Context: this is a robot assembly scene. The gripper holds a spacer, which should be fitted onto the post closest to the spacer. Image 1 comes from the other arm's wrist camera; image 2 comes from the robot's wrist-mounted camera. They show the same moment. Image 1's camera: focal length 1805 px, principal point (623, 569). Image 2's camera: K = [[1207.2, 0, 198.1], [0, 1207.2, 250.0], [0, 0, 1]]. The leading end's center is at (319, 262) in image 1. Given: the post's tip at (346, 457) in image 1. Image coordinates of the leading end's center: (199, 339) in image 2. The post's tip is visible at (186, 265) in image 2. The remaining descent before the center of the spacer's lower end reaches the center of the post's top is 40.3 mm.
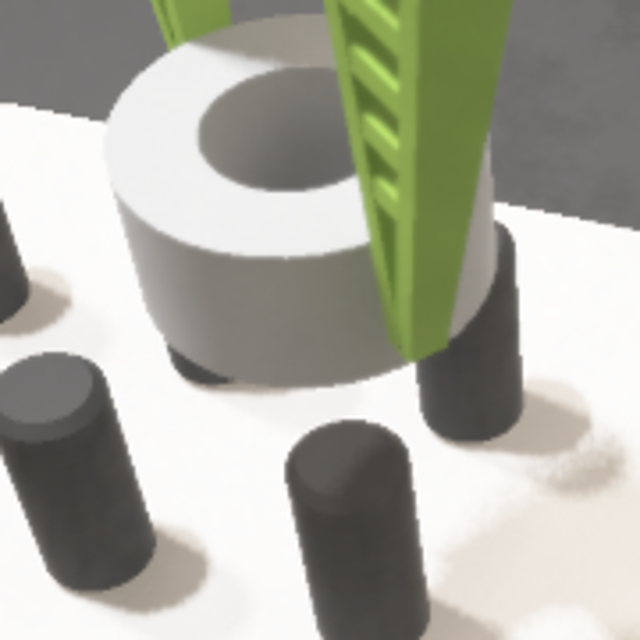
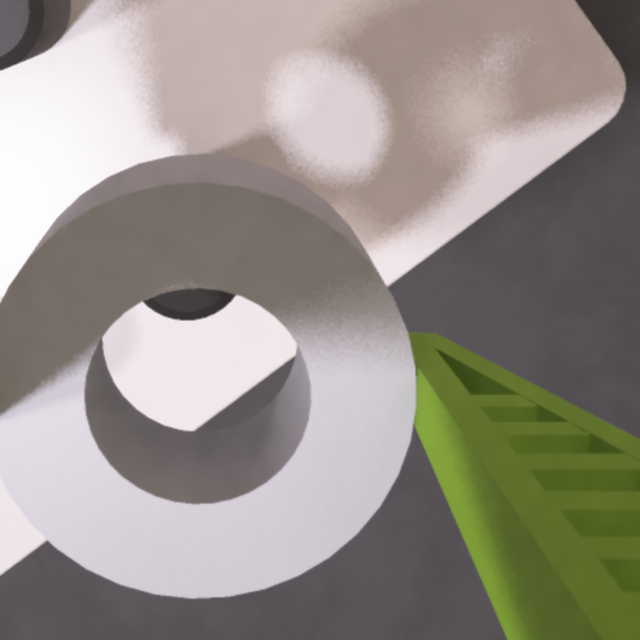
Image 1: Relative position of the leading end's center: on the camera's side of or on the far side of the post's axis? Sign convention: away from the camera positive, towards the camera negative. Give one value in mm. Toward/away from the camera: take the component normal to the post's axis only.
-2.1
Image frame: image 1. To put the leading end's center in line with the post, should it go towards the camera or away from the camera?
away
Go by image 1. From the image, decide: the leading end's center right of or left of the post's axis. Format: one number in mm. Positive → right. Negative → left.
0.9
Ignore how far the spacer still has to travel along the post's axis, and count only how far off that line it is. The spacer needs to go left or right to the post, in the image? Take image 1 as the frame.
Left
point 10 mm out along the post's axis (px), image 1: (338, 411)
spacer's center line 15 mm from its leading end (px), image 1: (304, 171)
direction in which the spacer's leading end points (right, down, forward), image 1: [0.00, 0.62, 0.79]
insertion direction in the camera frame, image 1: [-0.01, 0.61, 0.79]
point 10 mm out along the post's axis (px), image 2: (185, 280)
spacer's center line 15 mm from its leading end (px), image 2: (198, 378)
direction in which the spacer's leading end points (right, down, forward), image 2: [0.01, -0.21, 0.98]
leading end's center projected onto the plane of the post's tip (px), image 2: (200, 265)
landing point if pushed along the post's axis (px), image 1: (353, 466)
